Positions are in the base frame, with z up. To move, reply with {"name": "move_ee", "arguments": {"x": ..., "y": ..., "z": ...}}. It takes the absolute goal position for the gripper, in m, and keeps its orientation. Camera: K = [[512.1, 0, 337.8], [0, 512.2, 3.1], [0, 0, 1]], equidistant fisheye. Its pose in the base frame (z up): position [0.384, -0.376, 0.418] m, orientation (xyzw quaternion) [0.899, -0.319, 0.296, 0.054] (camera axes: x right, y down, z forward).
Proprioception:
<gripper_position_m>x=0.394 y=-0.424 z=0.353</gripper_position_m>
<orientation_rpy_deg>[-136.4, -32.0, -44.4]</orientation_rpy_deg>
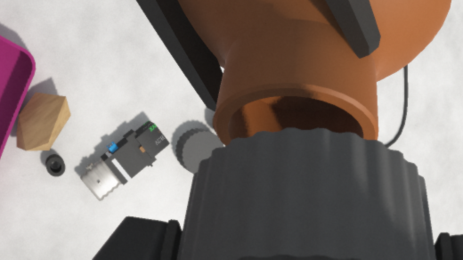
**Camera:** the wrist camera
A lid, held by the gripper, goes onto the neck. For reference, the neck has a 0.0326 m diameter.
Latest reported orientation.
[-136.4, -32.0, -44.4]
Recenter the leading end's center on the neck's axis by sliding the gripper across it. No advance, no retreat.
{"name": "move_ee", "arguments": {"x": 0.391, "y": -0.428, "z": 0.346}}
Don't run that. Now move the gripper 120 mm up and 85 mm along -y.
{"name": "move_ee", "arguments": {"x": 0.394, "y": -0.509, "z": 0.473}}
